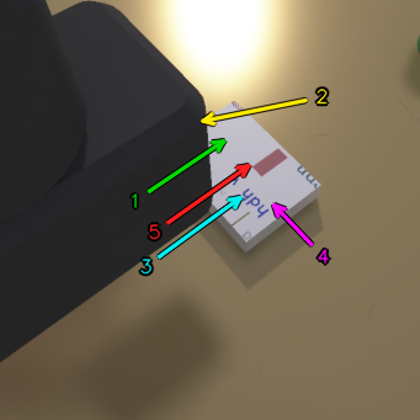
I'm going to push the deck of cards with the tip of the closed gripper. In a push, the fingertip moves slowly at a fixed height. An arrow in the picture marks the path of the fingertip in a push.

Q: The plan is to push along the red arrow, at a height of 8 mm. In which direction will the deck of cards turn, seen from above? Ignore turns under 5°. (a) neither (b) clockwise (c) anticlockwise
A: a
